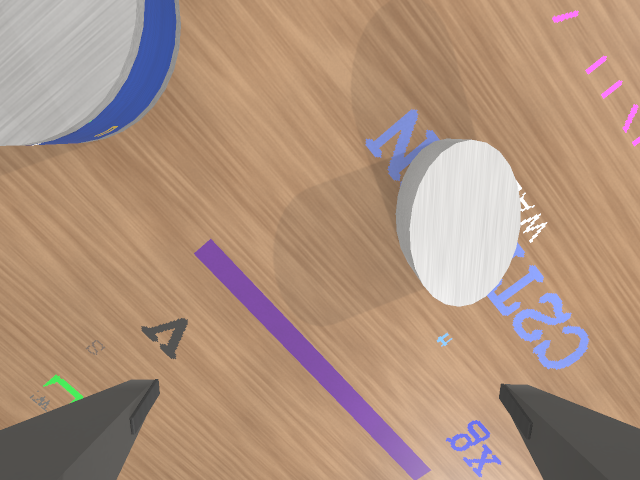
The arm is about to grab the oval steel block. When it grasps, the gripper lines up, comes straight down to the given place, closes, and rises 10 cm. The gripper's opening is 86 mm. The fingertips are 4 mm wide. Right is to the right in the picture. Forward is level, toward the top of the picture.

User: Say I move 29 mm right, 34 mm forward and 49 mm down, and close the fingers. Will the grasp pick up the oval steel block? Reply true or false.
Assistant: true

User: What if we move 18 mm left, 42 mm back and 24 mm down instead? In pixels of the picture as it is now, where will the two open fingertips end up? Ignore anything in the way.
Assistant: (145, 453) and (402, 456)

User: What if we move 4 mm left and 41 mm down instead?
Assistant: (190, 316) and (437, 320)
